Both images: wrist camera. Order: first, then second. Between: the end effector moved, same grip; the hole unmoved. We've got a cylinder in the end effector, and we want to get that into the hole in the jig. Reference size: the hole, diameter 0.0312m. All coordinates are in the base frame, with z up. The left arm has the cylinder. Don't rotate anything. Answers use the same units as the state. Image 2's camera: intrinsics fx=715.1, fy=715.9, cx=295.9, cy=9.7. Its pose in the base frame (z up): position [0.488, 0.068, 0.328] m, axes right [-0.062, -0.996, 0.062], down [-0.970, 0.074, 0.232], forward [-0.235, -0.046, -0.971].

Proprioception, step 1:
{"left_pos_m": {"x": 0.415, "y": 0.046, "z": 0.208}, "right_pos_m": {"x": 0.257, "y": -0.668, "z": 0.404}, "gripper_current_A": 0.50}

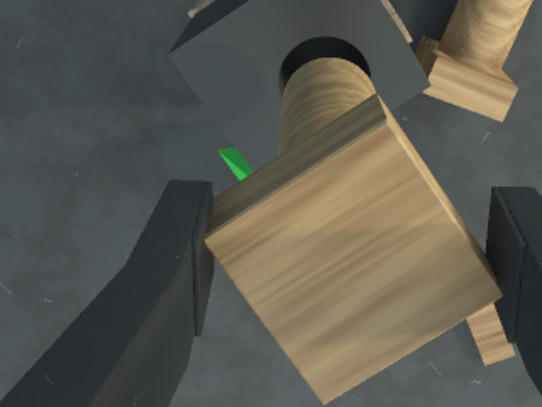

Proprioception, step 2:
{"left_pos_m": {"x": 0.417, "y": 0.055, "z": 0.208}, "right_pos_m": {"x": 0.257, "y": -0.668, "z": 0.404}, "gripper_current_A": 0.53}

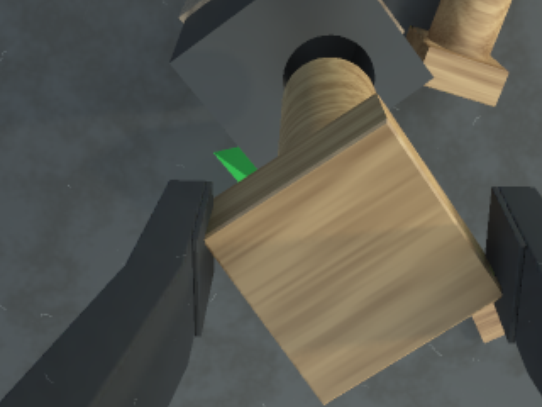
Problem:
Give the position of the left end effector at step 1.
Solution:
{"x": 0.415, "y": 0.046, "z": 0.208}
